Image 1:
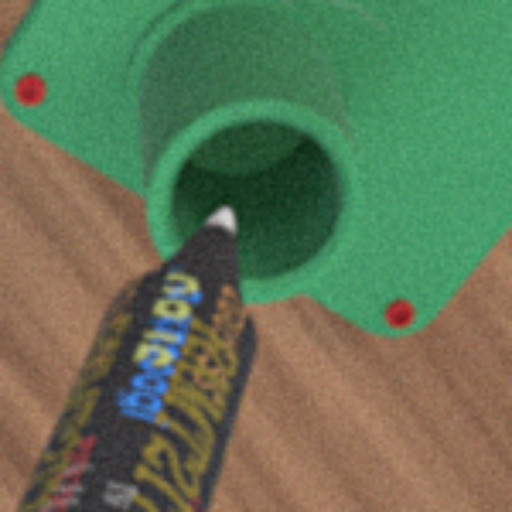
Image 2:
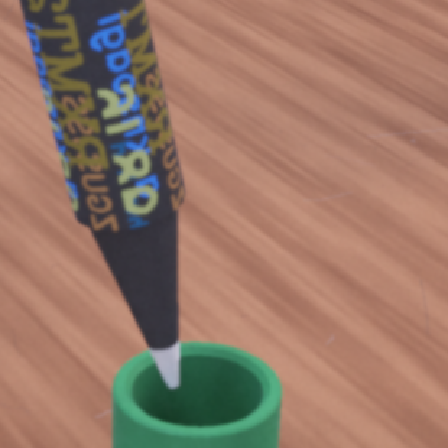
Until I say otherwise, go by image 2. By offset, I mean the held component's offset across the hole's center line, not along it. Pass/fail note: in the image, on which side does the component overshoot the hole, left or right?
Left

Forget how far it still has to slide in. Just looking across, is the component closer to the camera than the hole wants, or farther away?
closer

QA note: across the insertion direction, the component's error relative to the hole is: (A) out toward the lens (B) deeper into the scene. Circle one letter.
A

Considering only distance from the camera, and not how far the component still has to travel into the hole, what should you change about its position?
Move it farther from the camera

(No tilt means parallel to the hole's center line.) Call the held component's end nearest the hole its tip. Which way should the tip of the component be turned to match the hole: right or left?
Left
